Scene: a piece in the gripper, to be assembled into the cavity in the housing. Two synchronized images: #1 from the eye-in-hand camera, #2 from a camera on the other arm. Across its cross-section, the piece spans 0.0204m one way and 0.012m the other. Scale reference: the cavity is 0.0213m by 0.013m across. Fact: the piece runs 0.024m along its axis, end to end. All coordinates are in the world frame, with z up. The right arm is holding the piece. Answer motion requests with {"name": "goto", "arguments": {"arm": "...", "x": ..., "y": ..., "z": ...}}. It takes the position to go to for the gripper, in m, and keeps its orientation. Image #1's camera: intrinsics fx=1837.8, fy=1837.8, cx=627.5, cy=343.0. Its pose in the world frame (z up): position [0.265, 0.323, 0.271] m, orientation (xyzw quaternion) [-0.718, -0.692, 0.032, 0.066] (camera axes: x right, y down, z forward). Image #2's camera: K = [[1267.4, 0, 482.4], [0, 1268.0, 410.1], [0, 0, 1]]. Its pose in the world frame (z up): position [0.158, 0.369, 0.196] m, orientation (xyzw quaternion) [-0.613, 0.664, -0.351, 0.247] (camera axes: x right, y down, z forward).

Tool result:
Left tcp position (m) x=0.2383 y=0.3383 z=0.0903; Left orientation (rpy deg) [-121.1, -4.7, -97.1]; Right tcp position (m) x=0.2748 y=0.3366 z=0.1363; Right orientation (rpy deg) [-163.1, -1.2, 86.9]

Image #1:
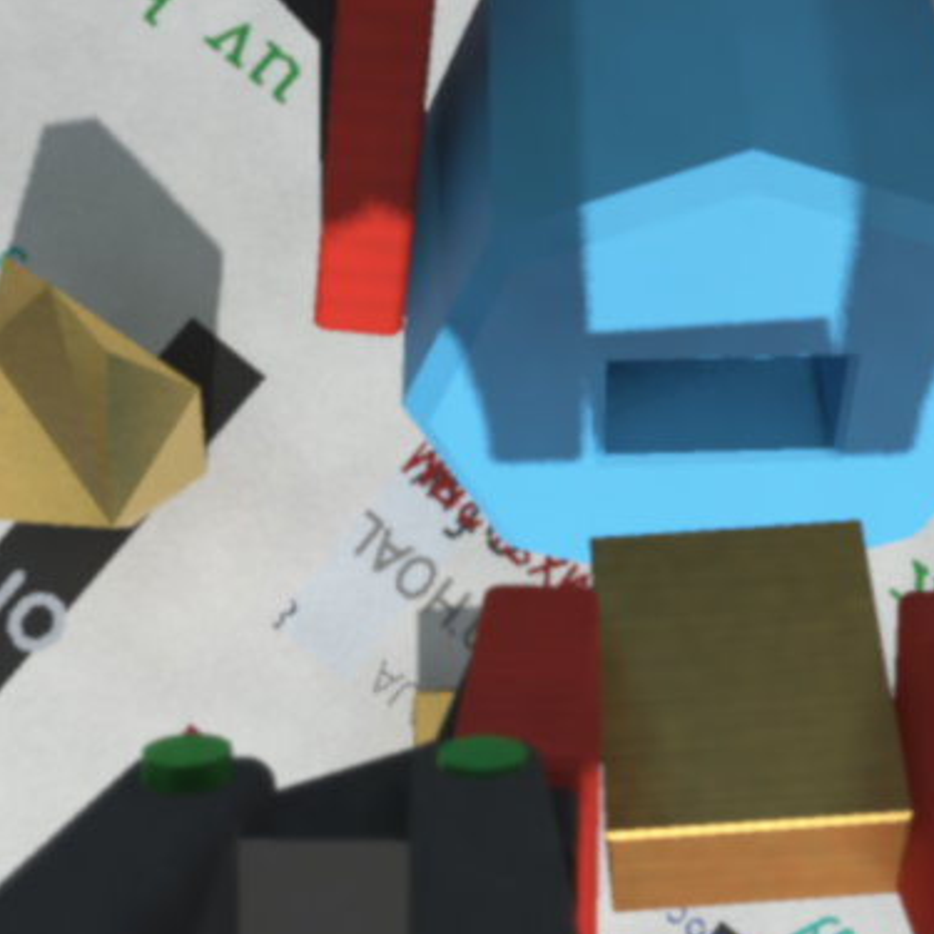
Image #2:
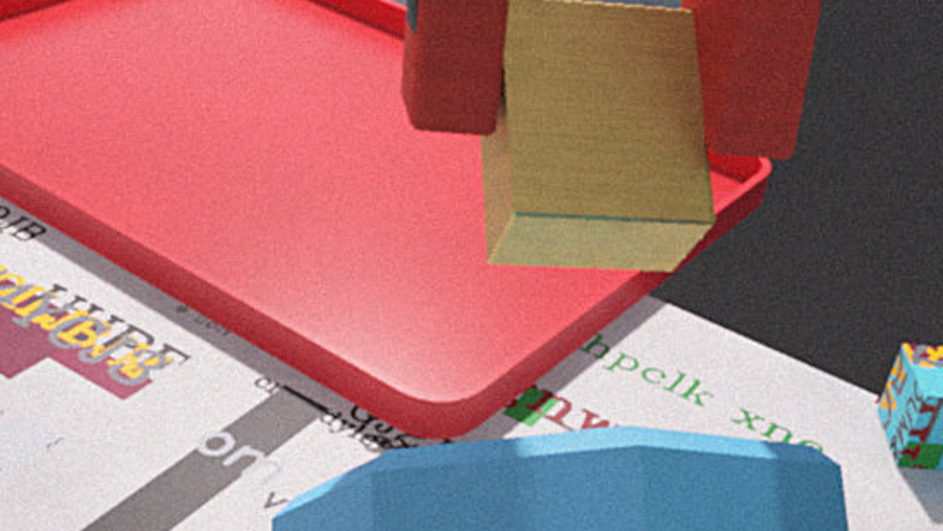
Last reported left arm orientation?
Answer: [-121.1, -4.7, -97.1]
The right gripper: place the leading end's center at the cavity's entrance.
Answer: {"name": "goto", "arguments": {"arm": "right", "x": 0.2605, "y": 0.3392, "z": 0.1160}}
